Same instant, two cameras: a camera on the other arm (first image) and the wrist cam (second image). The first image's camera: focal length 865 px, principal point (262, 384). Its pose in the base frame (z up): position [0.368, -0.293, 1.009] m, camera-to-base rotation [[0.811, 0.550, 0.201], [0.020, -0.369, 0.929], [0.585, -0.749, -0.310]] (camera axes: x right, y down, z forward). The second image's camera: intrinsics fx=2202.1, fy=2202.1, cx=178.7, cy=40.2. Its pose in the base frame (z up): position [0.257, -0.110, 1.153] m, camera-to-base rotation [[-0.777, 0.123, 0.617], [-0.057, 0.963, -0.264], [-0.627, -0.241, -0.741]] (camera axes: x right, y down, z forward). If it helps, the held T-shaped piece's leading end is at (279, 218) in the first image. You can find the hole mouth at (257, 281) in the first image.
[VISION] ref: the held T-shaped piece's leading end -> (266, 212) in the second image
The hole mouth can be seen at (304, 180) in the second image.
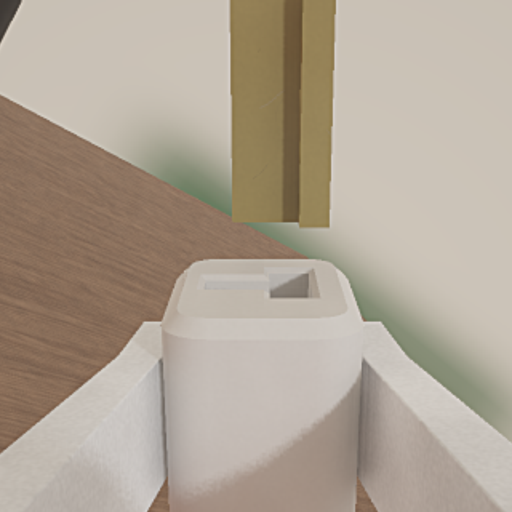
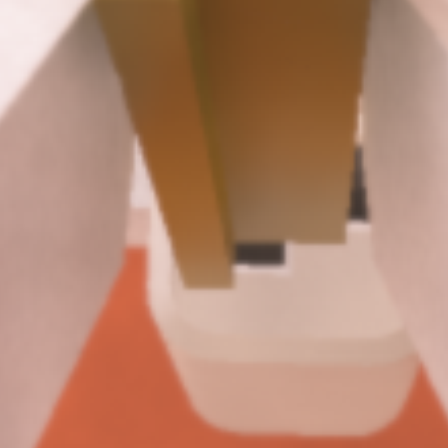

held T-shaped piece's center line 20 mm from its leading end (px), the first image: (280, 89)
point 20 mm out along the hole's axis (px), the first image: (257, 155)
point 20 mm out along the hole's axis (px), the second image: (305, 135)
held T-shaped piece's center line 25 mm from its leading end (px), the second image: (262, 155)
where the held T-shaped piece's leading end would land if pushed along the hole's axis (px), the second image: (268, 229)
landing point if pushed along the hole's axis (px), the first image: (279, 273)

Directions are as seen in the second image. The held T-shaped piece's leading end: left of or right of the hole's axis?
left

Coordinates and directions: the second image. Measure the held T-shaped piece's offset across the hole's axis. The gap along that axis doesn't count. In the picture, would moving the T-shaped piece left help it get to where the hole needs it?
No

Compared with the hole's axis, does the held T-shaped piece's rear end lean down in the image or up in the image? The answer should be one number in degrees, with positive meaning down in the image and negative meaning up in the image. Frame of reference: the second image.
0

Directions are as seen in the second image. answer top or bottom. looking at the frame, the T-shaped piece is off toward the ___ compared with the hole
bottom

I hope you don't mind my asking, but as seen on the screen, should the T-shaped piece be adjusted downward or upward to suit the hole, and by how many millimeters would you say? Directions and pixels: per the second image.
Upward, 5 mm
